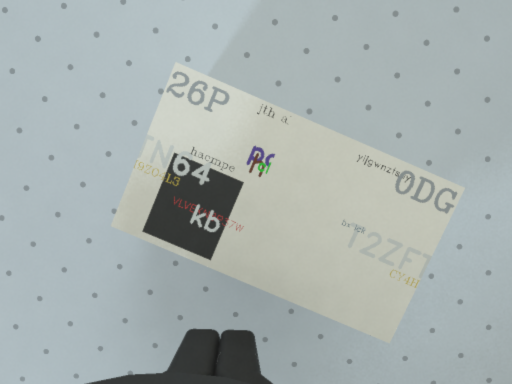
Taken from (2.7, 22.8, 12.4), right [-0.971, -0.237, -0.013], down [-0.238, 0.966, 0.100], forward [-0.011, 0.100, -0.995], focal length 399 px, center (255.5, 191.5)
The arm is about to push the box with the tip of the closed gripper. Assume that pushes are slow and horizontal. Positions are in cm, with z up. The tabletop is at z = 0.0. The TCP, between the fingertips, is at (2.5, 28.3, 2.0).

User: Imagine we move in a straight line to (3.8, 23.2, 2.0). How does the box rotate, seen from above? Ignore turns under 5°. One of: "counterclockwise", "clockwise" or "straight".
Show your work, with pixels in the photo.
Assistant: The push goes from (220, 350) to (213, 154).
In the photo, it goes mostly up.
The center of mass is at (282, 198).
The push's line passes left of the center of mass.
Pushing up, left of the center of mass, turns it clockwise.
Answer: clockwise
